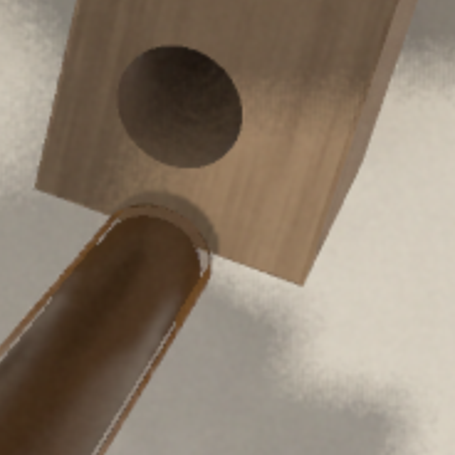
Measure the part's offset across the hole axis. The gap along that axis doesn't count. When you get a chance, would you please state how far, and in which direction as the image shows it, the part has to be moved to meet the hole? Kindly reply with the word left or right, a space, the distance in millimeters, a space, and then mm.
right 2 mm
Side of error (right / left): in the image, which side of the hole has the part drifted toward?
Left
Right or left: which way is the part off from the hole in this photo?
It's off to the left.
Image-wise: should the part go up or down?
Up
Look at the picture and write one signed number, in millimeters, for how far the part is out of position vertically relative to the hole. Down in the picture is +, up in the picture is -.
+12 mm
